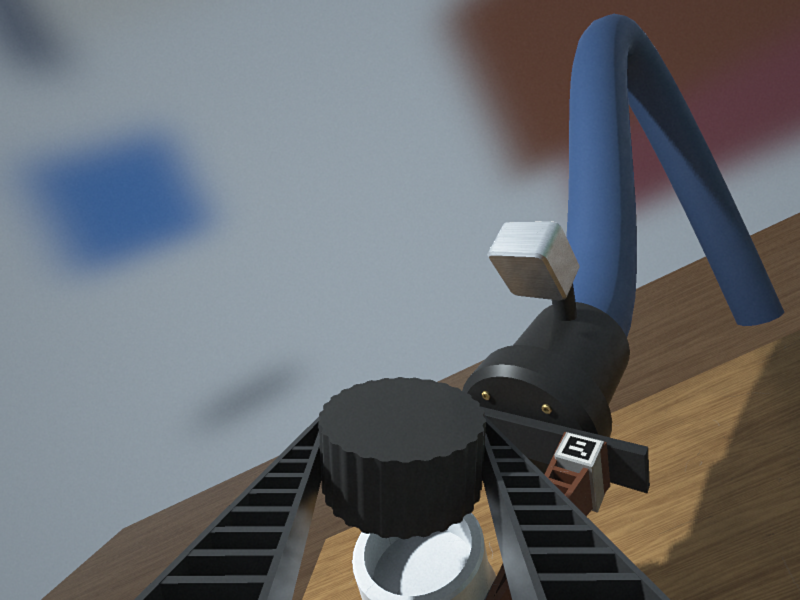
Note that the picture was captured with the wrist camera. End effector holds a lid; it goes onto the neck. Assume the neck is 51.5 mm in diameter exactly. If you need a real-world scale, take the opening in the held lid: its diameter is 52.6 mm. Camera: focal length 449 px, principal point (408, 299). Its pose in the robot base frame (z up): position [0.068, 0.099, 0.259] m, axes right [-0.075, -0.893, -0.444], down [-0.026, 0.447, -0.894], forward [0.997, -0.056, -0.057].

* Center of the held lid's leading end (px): (402, 478)
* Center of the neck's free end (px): (417, 543)
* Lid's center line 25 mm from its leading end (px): (402, 416)
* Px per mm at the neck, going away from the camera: 2.1
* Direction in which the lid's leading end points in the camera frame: [-0.01, 0.97, 0.26]
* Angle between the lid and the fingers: 90°
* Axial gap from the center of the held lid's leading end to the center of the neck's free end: 31.7 mm
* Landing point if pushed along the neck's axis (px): (418, 543)
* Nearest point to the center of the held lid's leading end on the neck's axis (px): (400, 478)
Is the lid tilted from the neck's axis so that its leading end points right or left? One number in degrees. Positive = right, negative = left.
-12
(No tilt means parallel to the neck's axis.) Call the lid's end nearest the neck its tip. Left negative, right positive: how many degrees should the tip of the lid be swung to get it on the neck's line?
12°
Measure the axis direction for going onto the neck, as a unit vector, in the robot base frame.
[0.28, 0.22, -0.93]
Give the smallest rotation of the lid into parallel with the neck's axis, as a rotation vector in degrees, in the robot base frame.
[-12, -2, -4]
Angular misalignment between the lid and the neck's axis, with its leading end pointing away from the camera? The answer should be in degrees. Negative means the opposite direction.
-2
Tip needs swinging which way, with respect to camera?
Away from the camera.
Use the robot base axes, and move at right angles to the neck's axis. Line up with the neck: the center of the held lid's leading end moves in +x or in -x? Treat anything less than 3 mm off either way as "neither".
neither
